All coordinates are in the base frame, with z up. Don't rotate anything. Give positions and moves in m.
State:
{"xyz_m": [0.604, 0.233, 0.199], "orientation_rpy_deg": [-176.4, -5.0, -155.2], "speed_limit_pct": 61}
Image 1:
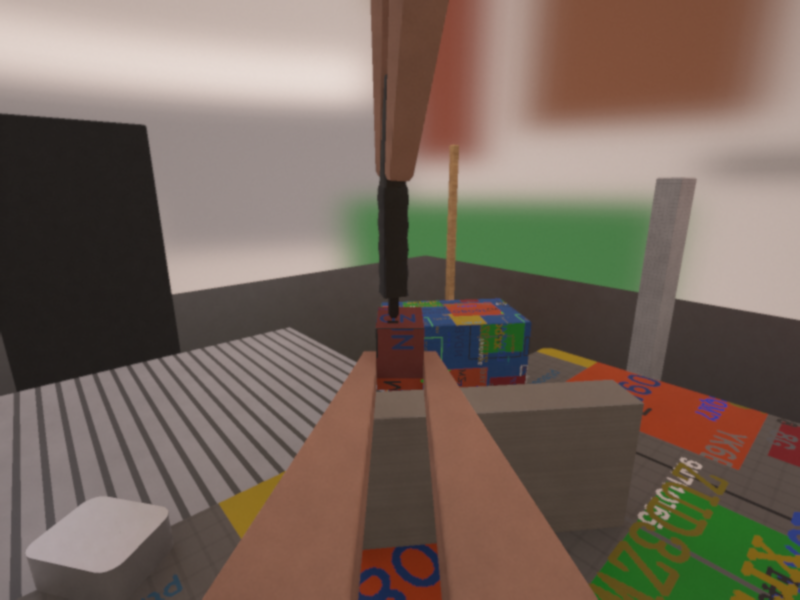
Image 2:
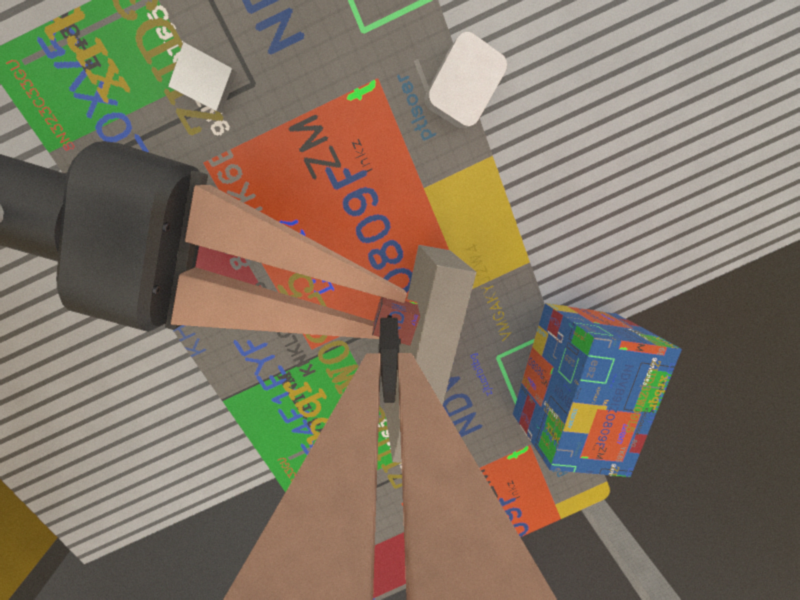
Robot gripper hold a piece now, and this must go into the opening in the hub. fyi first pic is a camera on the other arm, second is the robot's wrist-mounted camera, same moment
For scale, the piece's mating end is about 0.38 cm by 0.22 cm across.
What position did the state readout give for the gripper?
[0.604, 0.233, 0.199]
